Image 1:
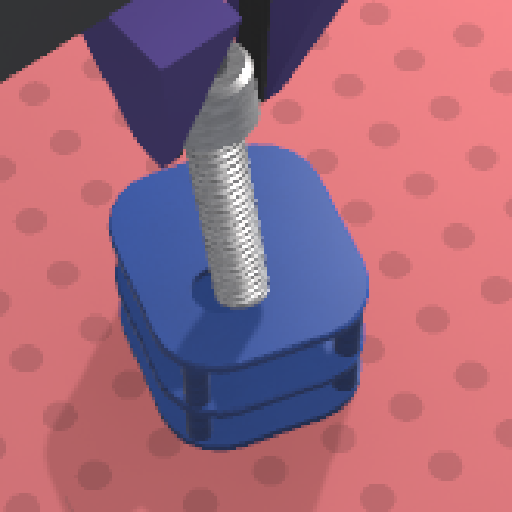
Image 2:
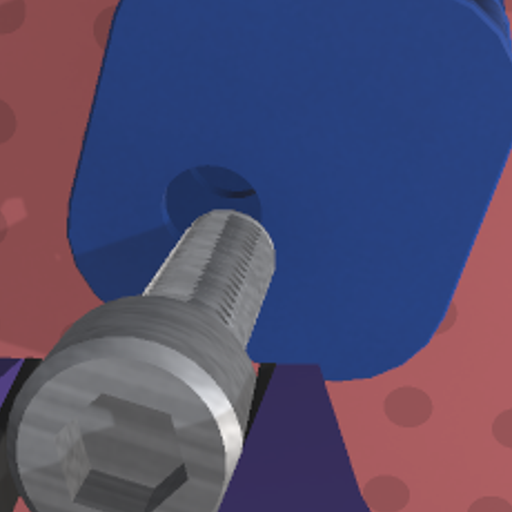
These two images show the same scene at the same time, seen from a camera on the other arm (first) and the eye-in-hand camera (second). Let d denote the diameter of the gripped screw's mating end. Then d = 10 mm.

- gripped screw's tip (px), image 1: (241, 290)
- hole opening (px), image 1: (220, 289)
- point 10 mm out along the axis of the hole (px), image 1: (218, 253)
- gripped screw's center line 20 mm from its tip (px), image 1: (225, 201)
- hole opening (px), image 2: (211, 211)
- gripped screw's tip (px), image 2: (227, 256)
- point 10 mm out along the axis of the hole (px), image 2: (194, 258)
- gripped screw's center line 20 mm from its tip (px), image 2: (192, 322)
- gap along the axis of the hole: 2 mm
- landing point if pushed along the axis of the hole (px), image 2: (231, 246)
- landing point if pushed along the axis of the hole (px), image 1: (241, 297)

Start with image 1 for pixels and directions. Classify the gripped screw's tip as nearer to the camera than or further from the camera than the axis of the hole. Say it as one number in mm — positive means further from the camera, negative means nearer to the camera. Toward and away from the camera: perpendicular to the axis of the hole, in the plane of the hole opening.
-2

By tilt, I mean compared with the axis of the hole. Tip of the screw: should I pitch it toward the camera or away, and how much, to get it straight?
Away, 10°

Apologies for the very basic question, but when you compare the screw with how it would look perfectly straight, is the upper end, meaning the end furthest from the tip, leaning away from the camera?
Yes

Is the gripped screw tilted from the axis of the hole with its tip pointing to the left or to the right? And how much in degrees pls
7° right

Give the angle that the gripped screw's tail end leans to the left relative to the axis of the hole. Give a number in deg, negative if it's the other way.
7
